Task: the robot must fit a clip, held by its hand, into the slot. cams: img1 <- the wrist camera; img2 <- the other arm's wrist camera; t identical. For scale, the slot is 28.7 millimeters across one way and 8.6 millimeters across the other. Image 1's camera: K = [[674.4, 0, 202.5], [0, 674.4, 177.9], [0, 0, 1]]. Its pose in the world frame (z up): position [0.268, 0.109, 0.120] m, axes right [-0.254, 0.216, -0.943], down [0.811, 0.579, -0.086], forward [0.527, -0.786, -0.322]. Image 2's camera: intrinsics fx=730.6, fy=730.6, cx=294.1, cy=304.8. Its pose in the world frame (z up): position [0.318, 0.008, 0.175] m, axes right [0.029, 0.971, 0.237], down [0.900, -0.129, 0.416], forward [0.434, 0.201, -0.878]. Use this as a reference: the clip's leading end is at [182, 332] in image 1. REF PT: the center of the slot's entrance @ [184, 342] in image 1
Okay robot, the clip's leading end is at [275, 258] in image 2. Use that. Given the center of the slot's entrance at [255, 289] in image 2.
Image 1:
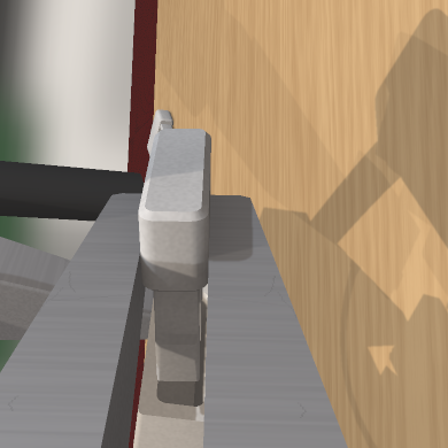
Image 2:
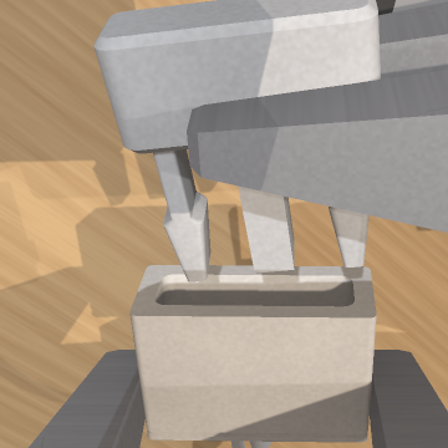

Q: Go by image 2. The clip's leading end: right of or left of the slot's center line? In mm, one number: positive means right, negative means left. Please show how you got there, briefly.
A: Leading end at [275, 258], slot at [255, 289]
Gap along the axis ≈ 5.8 mm
Pushed straight in, it lands at [276, 293]
Its miss has a component of 20.3 px right
Scale that way ≈ 6.86 px/mm
Offset = 20.3 / 6.86 = 3.0 mm
Final answer: +3.0
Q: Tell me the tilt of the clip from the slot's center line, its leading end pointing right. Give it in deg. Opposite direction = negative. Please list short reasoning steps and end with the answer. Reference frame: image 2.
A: Leading end at [275, 258]
30 mm back along its center line: [240, 50]
If it were straight, that would be at [272, 37]
The difference has a component of 31.5 px left
At about 8.59 px/mm, that's 31.5 / 8.59 = 3.7 mm
Its rear end leans asin(3.7 / 30) = 7° that way, so its leading end points right
Final answer: +7
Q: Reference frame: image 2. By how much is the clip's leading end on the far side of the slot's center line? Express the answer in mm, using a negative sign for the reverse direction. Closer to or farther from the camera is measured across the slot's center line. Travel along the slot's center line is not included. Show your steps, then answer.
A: Image 2: leading end at [275, 258], slot at [255, 289]
Image 1: leading end at [182, 332], slot at [184, 342]
Let g be the gap along the axis, d the offset away from image 2's camera, and s the offset to the right in image 2
s ≈ 3.0 mm
In image 2 it looks 4.3 mm out along the axis: 0.85 g + 0.52 d - 0.01 s = 4.3
In image 1 it looks -0.8 mm across the axis (right is positive): 0.99 d + 0.14 s = -0.8
Solving: g = 5.8 mm, d = -1.2 mm
Final answer: -1.2
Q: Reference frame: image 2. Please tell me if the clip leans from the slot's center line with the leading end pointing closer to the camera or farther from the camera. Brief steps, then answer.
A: If it were straight, the clip would be seen about 61° from end-on
It's seen about 53° from end-on
Its rear end leans 61 - 53 = 8° closer to the camera, so its leading end points farther from the camera
Final answer: Farther
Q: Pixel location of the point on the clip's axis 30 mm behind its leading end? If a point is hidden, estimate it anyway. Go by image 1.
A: [178, 189]
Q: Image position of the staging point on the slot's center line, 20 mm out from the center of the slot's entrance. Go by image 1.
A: [198, 265]
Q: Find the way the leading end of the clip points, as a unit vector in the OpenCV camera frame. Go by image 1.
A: [0.00, 0.88, 0.47]
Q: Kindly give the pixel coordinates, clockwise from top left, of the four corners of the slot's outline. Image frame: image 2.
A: [162, 274], [352, 275], [355, 306], [152, 304]
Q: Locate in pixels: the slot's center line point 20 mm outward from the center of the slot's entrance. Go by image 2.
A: [251, 160]
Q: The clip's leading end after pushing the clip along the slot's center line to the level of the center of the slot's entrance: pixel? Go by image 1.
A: [178, 353]
